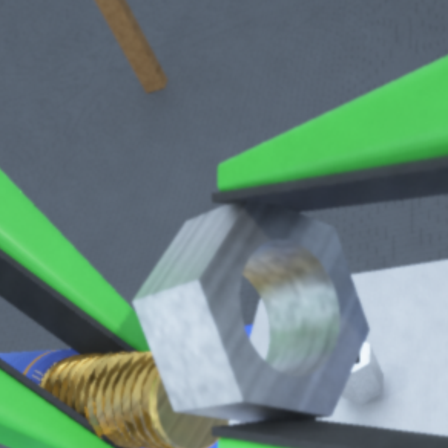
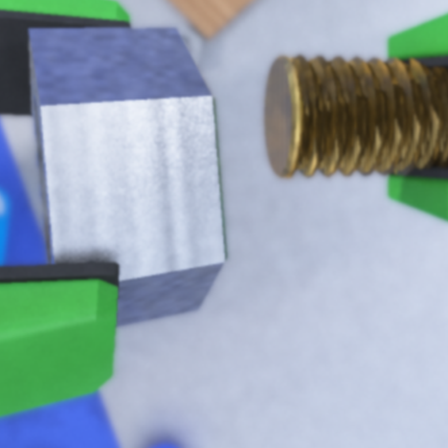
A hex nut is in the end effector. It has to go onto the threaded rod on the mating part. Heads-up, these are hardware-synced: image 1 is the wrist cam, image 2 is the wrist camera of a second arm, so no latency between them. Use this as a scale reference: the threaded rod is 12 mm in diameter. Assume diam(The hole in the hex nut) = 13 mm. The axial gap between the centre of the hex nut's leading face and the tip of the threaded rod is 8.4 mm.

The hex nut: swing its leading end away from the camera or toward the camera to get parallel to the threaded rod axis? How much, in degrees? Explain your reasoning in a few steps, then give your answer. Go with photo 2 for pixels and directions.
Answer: Leading end at [191, 169]
10 mm back along its center line: [45, 185]
If it were straight, that would be at [45, 174]
The difference has a component of 0.7 px toward the camera
At about 0.92 px/mm, that's 0.7 / 0.92 = 0.8 mm
Its tail end leans asin(0.8 / 10) = 5° that way, so its leading end points away from the camera
Answer: 5 degrees toward

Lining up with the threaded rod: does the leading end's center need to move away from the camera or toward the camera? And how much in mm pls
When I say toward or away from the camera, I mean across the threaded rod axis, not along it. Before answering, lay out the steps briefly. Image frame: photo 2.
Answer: Photo 2: leading end at [191, 169], threaded rod at [276, 116]
Photo 1: leading end at [222, 325], threaded rod at [196, 401]
Let g be the gap along the axis, d the offset away from photo 2's camera, and s the offset downward in photo 2
s ≈ 4.4 mm
In photo 2 it looks 6.4 mm out along the axis: 0.97 g + 0.23 d - 0.01 s = 6.4
In photo 1 it looks -7.8 mm across the axis (down is positive): 0.57 d - 0.82 s = -7.8
Solving: g = 8.4 mm, d = -7.4 mm
Answer: 7.4 mm away

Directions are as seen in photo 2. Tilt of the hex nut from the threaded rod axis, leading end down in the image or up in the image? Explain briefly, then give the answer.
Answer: Leading end at [191, 169]
10 mm back along its center line: [45, 185]
If it were straight, that would be at [45, 174]
The difference has a component of 11.1 px down in the image
At about 14.05 px/mm, that's 11.1 / 14.05 = 0.8 mm
Its tail end leans asin(0.8 / 10) = 5° that way, so its leading end points up in the image
Answer: up

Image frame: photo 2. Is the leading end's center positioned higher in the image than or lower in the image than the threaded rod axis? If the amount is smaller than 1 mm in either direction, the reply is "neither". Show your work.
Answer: Leading end at [191, 169], threaded rod at [276, 116]
Gap along the axis ≈ 8.4 mm
Pushed straight on, it lands at [298, 166]
Its miss has a component of 49.7 px down in the image
Scale that way ≈ 11.36 px/mm
Offset = 49.7 / 11.36 = 4.4 mm
Answer: lower
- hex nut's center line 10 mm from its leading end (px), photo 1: [291, 307]
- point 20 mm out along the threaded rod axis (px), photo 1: [329, 403]
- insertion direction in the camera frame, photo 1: [-0.71, 0.05, 0.71]
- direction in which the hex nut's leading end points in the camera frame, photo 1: [-0.69, 0.16, 0.70]
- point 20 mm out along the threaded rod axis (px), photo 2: [27, 116]
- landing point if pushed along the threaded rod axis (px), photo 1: [172, 329]
